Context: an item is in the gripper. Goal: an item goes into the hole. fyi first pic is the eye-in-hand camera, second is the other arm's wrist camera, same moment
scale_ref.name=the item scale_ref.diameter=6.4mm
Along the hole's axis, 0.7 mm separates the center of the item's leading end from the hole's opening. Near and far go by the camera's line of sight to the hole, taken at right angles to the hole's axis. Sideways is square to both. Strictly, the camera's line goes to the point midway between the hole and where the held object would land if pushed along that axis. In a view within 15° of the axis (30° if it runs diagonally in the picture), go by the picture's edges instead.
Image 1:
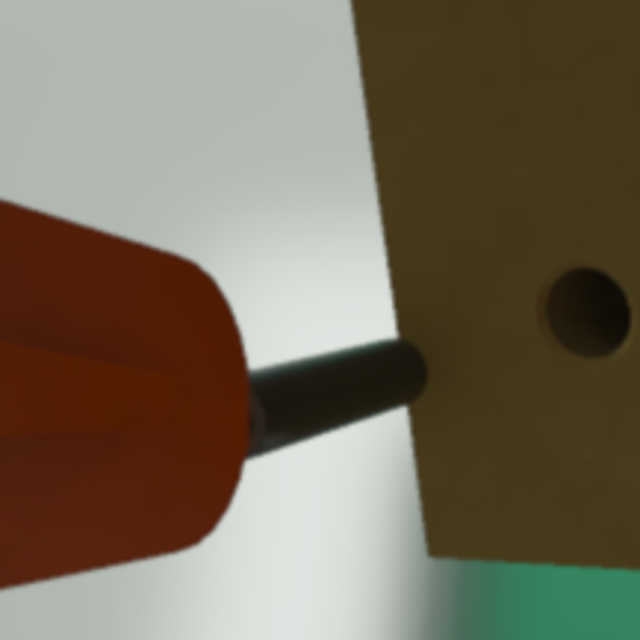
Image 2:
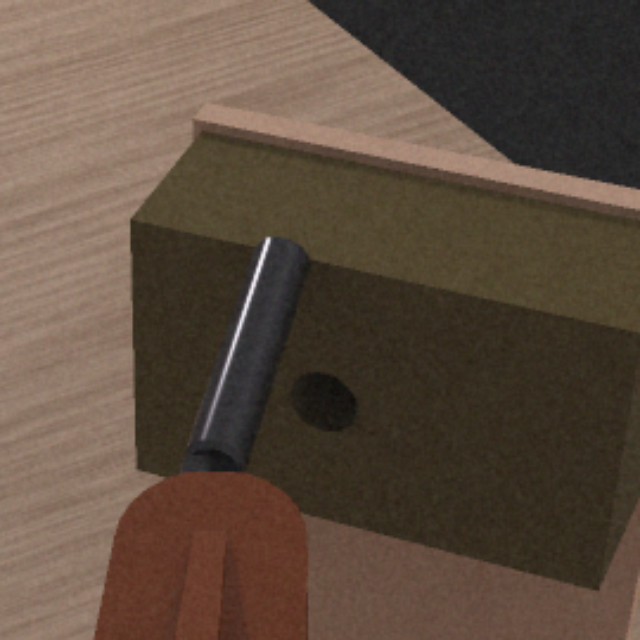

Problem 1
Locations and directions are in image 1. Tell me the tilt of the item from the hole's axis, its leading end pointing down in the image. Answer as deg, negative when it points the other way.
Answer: 4
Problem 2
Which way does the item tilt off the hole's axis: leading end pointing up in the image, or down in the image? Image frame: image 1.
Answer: Down
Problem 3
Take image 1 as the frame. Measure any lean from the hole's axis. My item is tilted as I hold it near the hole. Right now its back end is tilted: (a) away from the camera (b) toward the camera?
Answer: b
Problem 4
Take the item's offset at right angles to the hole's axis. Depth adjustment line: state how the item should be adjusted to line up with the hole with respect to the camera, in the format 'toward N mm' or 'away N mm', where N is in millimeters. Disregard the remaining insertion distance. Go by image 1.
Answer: toward 19 mm
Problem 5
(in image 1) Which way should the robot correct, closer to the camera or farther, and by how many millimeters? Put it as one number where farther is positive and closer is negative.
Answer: -19 mm
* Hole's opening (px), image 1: [585, 315]
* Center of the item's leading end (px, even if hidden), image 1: [396, 372]
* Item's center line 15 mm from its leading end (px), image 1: [323, 393]
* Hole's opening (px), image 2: [321, 405]
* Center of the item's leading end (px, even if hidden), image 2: [282, 256]
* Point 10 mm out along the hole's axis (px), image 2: [289, 456]
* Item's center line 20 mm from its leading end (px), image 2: [240, 386]
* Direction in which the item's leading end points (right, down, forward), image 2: [0.26, -0.78, 0.57]
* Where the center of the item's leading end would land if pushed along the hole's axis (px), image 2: [284, 253]
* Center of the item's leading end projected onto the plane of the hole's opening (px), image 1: [400, 370]
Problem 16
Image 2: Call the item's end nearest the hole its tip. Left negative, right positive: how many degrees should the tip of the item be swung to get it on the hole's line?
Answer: 12°
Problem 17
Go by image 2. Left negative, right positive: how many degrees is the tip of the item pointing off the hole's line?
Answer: -12°
